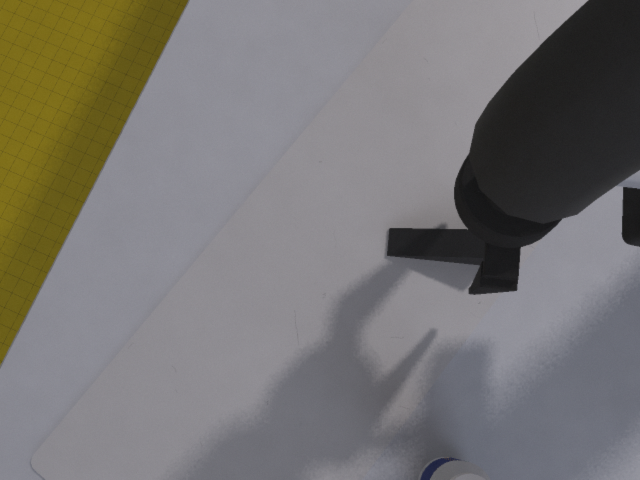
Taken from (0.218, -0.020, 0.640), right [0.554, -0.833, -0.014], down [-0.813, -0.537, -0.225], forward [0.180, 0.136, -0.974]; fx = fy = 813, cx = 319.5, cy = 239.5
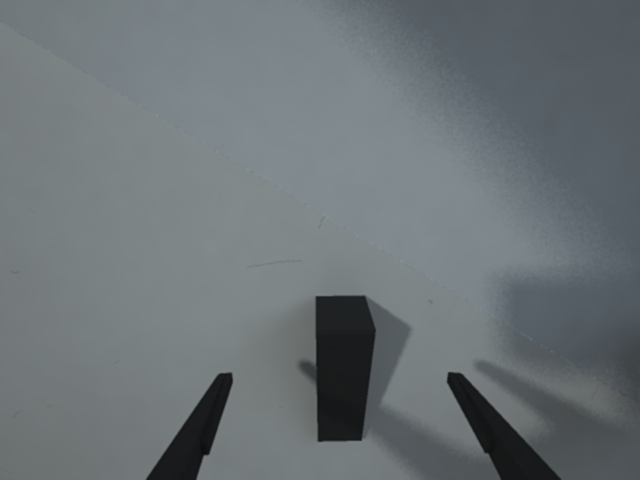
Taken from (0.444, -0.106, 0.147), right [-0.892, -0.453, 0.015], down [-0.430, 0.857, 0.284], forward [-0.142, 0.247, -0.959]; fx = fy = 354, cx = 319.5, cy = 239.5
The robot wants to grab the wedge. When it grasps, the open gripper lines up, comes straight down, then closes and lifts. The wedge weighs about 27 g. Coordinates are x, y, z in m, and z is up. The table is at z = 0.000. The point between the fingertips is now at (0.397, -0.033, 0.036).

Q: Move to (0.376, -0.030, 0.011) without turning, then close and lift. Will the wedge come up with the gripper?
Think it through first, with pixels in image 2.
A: Open fingertips: (287, 362) and (462, 362)
Their height above the table: 0.011 m
Way in: clear.
The fingers overlap it by 0.011 m from their tips.
Width at the pads: 0.022 m
Once gripped, the pads press on it head-on.
Weight: about 27 g
Center of mass: (341, 364), 0.001 m horizontally from the middle of where it's gripped
The pads can hold that.
Answer: Yes
